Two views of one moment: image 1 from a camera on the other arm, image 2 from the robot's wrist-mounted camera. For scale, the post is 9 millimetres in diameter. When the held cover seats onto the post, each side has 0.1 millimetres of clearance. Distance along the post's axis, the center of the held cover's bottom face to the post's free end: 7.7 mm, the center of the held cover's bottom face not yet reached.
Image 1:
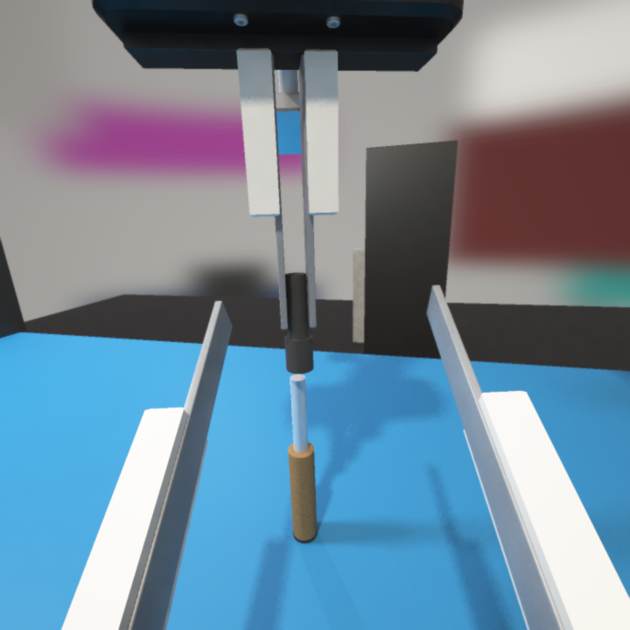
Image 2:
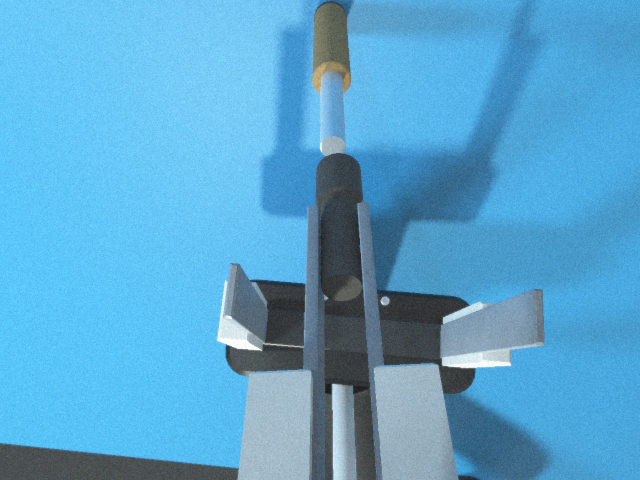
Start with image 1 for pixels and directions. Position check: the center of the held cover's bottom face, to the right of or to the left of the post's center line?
right

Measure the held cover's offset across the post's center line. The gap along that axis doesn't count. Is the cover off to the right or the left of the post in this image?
The right

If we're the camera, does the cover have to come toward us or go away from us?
away from us

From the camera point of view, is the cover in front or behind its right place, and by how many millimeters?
In front, 4.7 mm

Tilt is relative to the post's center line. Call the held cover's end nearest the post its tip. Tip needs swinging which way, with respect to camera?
Away from the camera.
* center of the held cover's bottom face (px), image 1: [300, 368]
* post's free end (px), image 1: [297, 377]
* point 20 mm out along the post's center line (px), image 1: [296, 345]
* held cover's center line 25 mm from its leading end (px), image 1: [298, 325]
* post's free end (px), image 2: [332, 147]
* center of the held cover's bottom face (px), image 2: [338, 171]
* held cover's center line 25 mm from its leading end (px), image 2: [339, 219]
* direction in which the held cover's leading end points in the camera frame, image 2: [0.01, -0.68, 0.73]
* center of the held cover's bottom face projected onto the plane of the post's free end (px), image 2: [338, 158]
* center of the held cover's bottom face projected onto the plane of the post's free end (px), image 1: [300, 381]
